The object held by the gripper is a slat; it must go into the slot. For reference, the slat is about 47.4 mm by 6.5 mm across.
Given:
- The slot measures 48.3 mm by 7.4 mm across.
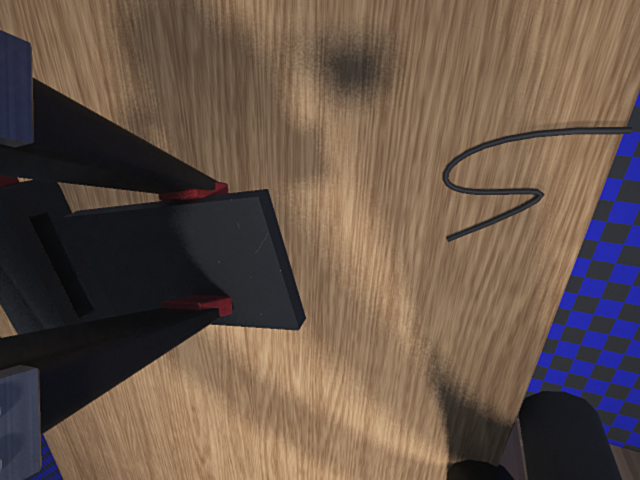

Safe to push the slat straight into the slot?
Not yet. Turn the slat 4° clockwise, as seen from its tail end. Then guide it straight in.

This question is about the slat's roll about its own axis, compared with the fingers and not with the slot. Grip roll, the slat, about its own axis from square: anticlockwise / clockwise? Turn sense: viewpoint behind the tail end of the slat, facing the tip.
Anticlockwise
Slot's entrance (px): x=64, y=267
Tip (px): x=98, y=266
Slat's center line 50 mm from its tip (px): x=192, y=265
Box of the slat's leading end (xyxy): [62, 210, 129, 318]
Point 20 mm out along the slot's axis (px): x=94, y=266
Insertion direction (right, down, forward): [-0.91, 0.04, 0.42]
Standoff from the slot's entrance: 23 mm
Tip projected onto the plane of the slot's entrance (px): x=64, y=267
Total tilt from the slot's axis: 0°
